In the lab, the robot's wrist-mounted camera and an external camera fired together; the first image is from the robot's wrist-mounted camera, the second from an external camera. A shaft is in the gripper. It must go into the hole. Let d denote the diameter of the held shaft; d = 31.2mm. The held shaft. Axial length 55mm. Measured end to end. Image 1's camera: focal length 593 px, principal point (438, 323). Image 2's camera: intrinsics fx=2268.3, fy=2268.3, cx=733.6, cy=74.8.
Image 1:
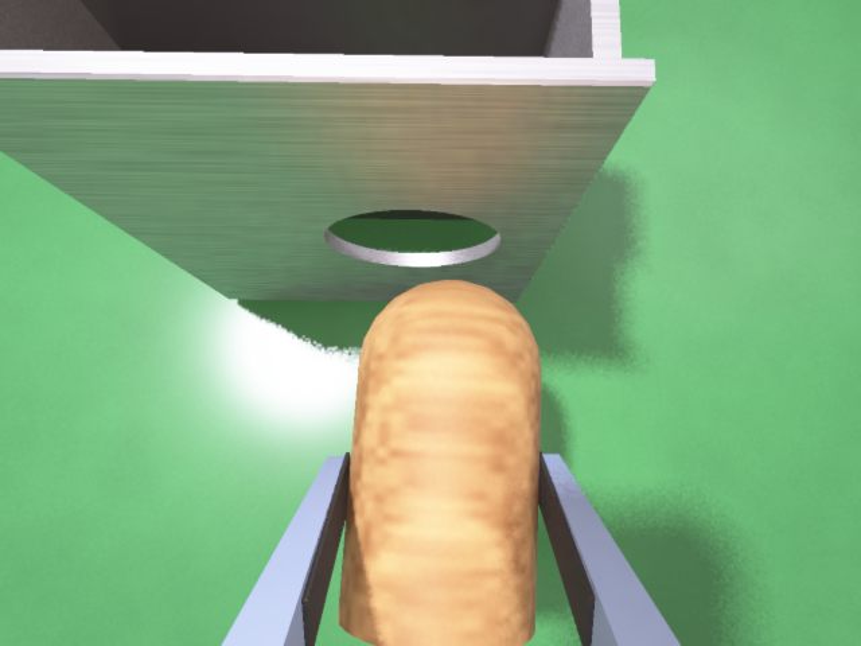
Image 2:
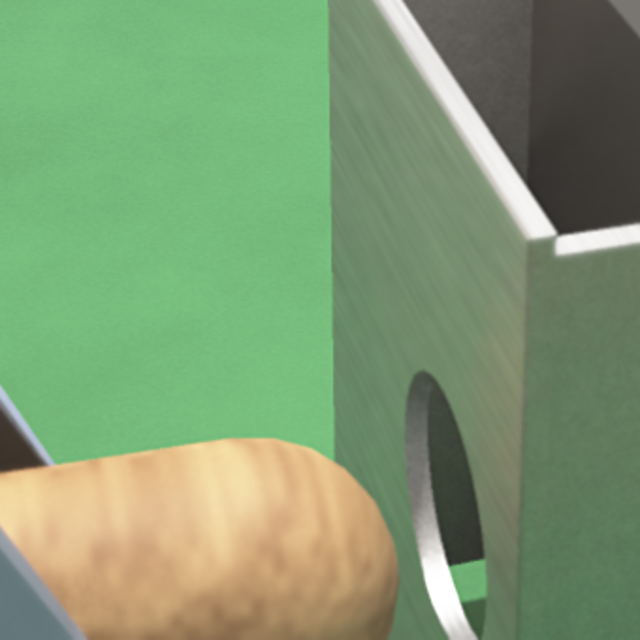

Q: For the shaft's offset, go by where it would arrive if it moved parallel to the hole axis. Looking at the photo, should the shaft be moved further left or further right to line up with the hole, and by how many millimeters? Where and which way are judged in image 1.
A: Further left, 7.4 mm
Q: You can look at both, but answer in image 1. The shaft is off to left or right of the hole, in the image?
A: Right
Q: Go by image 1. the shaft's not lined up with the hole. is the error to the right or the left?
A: to the right
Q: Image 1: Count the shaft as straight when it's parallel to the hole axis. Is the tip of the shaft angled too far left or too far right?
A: Too far right
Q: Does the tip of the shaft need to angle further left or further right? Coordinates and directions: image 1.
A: Further left
